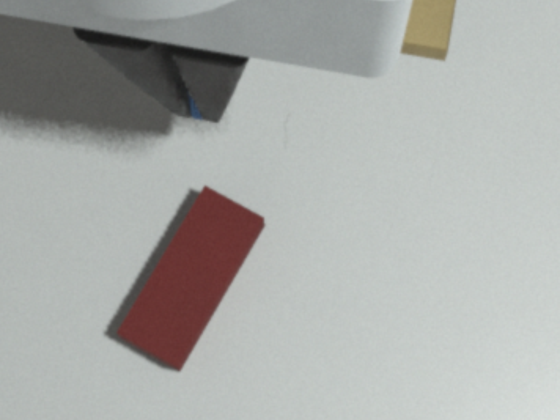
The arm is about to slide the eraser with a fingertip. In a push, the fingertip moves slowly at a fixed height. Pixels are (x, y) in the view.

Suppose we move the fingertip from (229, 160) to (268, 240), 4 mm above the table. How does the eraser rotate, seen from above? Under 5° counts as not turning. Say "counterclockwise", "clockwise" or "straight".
clockwise
